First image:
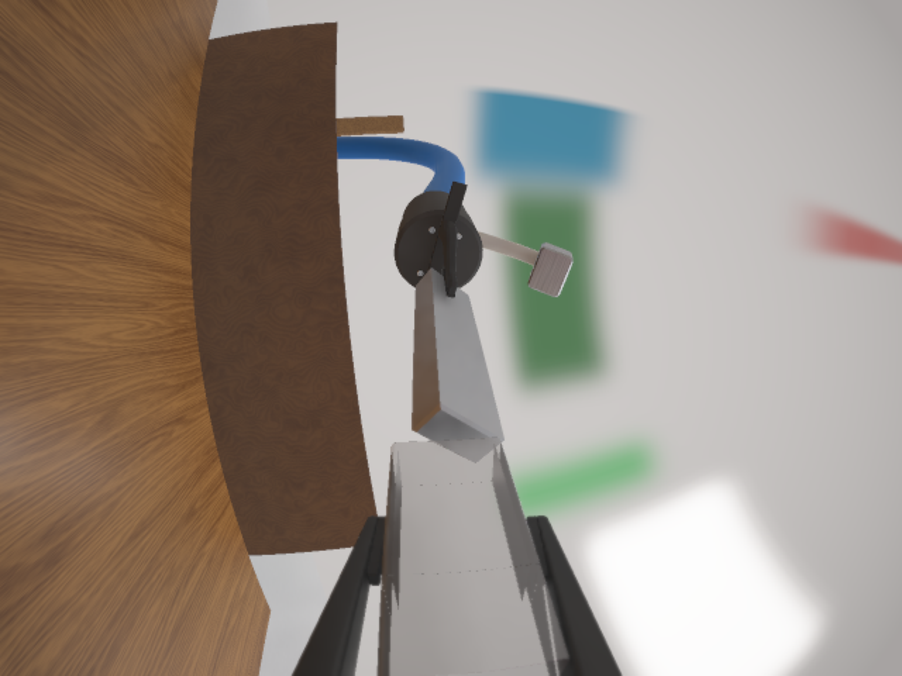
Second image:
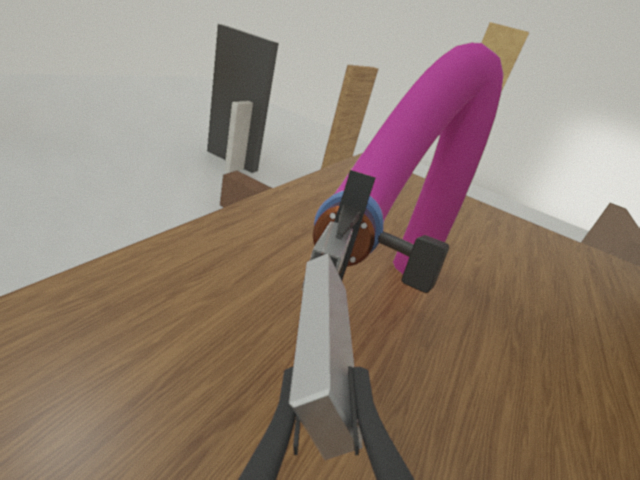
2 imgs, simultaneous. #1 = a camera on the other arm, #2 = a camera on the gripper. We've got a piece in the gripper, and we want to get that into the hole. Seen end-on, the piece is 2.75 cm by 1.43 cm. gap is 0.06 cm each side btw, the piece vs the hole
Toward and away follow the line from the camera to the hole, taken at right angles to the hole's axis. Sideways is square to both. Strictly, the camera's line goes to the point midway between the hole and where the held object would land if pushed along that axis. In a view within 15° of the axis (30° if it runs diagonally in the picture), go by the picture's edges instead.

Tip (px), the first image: (459,438)
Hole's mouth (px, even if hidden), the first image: (446,464)
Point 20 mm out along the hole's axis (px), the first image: (442,429)
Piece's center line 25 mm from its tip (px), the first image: (454,390)
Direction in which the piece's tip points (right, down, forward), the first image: [0.07, 0.51, -0.86]
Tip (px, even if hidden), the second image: (326,275)
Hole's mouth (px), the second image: (320,275)
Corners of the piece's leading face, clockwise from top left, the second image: (309,262), (327,255), (343,288), (326,295)
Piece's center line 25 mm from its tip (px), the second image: (326,294)
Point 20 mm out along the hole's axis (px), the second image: (314,287)
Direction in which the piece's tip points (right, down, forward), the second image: [0.00, -0.33, 0.94]
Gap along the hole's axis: 7.9 mm
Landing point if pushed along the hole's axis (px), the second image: (328,270)
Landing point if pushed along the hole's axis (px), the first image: (462,453)
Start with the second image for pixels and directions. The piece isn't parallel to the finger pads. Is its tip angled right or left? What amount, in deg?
0.0°
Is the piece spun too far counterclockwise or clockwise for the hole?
Counterclockwise
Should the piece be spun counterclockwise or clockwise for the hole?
Clockwise
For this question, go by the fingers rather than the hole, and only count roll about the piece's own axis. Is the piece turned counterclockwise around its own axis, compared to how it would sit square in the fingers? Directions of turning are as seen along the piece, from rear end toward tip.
Yes
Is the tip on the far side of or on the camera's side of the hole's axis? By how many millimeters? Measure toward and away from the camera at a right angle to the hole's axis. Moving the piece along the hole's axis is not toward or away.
5.2 mm to the camera's side
